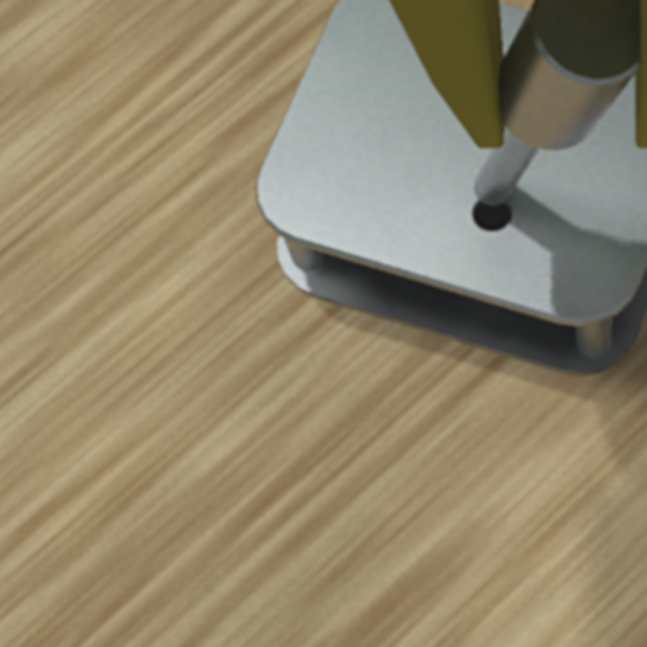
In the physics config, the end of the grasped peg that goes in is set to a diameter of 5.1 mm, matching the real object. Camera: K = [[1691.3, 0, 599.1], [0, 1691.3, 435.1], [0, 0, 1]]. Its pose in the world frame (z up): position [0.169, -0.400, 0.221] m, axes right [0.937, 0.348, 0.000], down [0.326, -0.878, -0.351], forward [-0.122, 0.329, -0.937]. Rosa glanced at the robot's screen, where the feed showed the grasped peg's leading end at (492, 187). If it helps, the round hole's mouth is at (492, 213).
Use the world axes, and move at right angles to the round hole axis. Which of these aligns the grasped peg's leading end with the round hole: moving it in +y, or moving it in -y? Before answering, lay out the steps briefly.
Move right ≈ -0.4 mm, along [0.88, 0.47, 0.00]
Move away from the camera ≈ -3.4 mm, along [-0.47, 0.88, 0.00]
y: -0.4 × 0.47 + -3.4 × 0.88 = -3.2 mm
Answer: -y
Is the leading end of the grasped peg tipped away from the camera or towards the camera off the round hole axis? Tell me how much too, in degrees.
12° away
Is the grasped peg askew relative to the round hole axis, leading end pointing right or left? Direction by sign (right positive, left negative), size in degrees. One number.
-13
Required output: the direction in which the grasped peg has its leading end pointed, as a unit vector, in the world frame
[-0.30, 0.07, -0.95]
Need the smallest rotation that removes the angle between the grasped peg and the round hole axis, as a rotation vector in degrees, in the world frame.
[-4, -17, 0]
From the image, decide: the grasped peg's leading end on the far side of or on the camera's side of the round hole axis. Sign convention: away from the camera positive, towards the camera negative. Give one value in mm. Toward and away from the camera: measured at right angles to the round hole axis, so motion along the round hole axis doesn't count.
3.4
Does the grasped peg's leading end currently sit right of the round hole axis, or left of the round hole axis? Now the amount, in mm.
0.4 mm right
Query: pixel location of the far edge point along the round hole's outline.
(490, 195)
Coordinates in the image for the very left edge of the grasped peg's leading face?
(473, 188)
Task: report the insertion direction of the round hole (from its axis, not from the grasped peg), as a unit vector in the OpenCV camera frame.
[0.00, 0.35, 0.94]
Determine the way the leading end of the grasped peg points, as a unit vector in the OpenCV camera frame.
[-0.25, 0.17, 0.95]
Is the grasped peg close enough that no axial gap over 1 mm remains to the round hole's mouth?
Yes
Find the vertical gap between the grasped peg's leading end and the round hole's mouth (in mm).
0.9
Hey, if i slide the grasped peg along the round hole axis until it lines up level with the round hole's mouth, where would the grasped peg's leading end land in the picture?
(492, 190)
